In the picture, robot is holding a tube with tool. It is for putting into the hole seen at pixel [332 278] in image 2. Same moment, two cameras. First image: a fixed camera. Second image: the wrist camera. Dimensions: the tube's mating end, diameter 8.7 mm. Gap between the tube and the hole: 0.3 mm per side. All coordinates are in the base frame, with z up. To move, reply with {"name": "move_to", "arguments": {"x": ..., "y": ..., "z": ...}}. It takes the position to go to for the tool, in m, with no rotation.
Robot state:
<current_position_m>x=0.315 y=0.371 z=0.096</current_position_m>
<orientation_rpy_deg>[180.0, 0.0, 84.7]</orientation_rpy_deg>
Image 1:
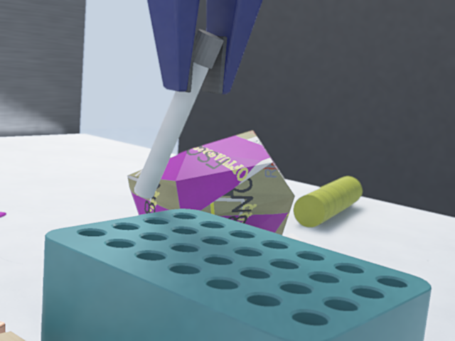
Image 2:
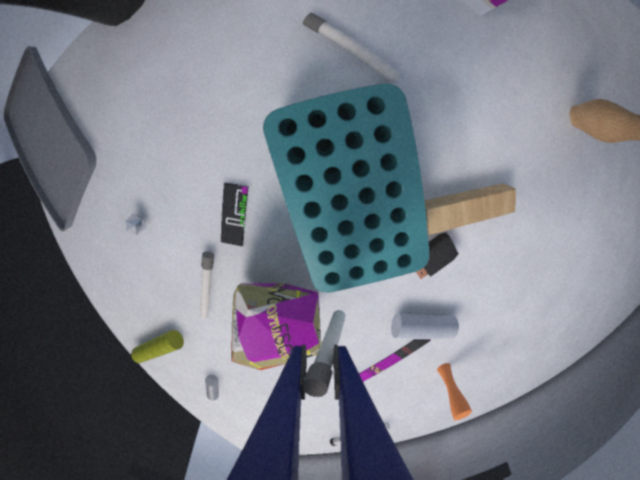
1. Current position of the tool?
x=0.315 y=0.371 z=0.096
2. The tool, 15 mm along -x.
{"name": "move_to", "arguments": {"x": 0.300, "y": 0.371, "z": 0.096}}
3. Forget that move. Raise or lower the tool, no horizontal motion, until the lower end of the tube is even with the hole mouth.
{"name": "move_to", "arguments": {"x": 0.315, "y": 0.371, "z": 0.093}}
